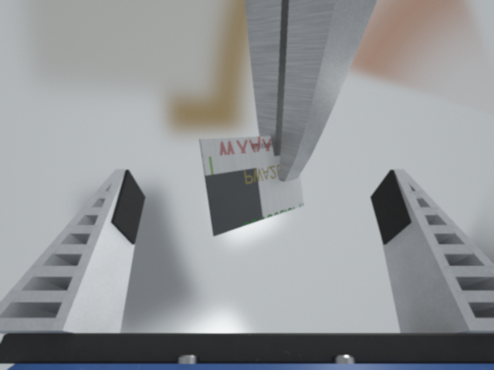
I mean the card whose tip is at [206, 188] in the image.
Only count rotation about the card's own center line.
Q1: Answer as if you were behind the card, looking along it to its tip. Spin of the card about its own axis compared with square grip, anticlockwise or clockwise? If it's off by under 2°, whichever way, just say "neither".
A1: Clockwise

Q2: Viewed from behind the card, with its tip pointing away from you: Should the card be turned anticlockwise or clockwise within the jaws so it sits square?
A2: Anticlockwise
